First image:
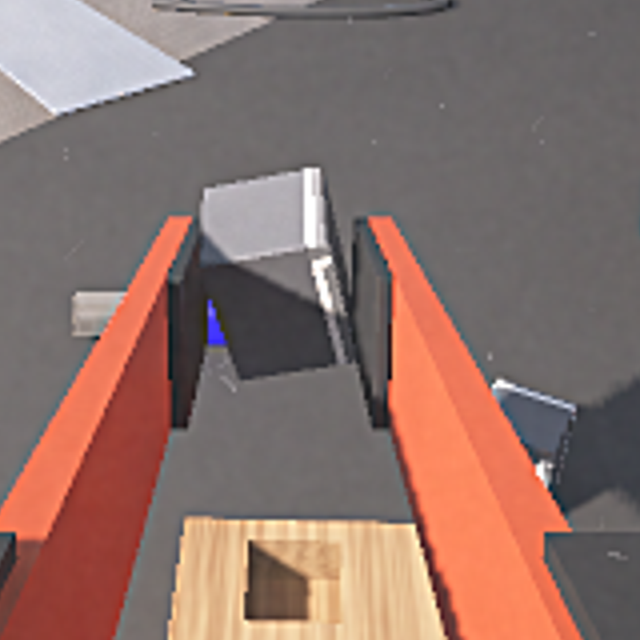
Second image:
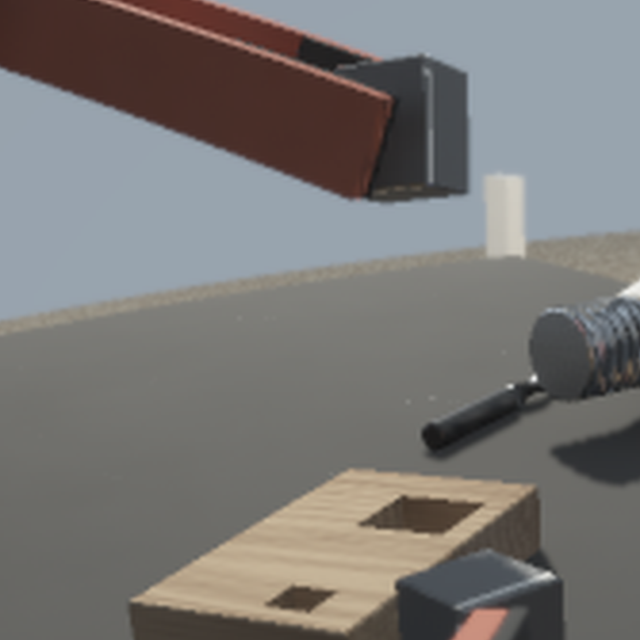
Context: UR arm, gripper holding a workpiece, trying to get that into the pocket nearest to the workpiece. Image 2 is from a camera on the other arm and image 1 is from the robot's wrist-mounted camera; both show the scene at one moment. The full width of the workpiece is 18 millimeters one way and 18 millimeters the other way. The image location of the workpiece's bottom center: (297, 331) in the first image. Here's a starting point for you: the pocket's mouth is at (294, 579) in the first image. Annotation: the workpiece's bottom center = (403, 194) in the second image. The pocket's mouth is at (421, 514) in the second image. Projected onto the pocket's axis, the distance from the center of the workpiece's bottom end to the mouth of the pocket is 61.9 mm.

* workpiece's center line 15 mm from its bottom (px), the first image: (275, 260)
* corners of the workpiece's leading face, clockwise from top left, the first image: (245, 304), (347, 286), (354, 362), (243, 380)
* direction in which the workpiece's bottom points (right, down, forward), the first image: [0.22, 0.73, 0.64]
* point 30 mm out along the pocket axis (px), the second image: (411, 363)
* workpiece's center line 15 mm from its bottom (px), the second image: (402, 114)
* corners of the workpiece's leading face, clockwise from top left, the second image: (338, 195), (424, 185), (466, 195), (384, 203)
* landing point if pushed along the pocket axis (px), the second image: (421, 514)
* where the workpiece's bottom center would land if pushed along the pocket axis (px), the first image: (294, 579)

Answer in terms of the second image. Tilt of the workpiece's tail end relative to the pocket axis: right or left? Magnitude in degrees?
1.2 degrees right

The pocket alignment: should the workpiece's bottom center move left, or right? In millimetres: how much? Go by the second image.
0.0 mm

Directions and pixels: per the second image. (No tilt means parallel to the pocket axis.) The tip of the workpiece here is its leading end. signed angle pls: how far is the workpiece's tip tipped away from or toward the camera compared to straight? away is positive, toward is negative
-13.6°

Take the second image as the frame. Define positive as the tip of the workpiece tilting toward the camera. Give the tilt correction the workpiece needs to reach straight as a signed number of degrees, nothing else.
-13.6
